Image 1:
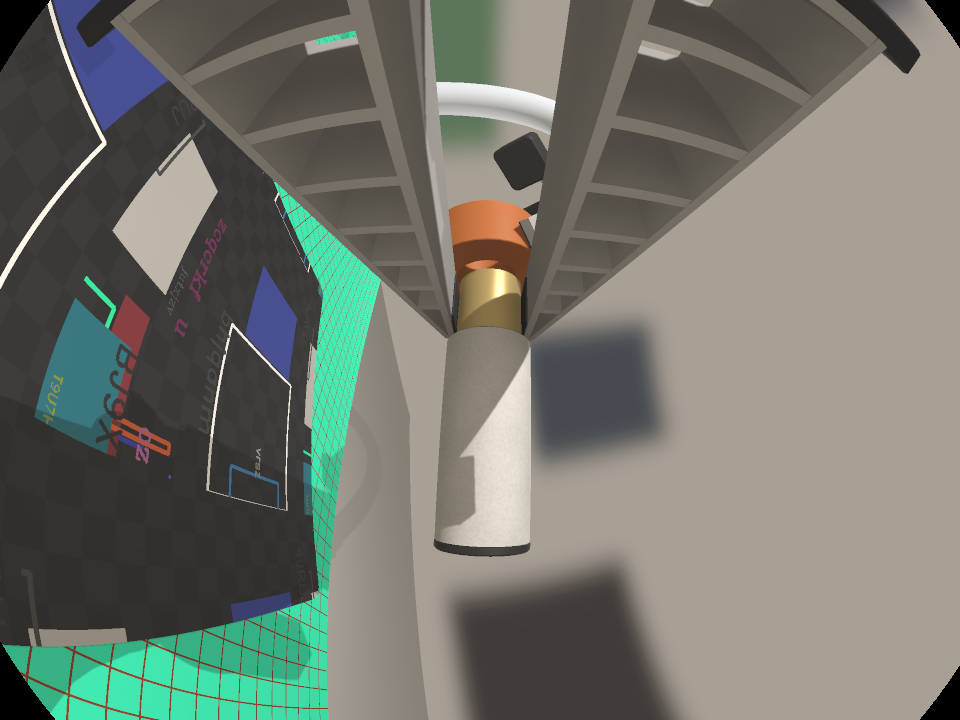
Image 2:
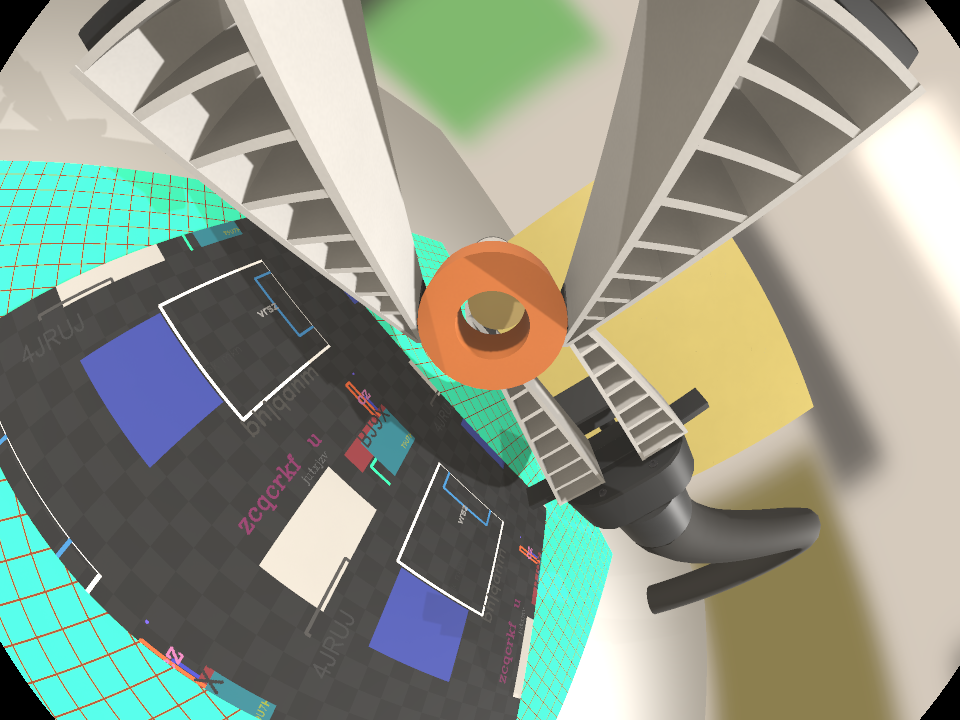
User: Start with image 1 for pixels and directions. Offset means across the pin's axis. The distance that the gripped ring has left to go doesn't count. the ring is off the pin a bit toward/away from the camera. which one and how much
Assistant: away, 1.4 mm
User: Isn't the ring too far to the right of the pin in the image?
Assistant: No
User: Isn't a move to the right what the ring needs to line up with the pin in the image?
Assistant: Yes
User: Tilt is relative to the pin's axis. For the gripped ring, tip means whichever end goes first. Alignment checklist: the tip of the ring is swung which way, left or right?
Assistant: right
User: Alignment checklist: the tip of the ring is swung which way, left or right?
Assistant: right
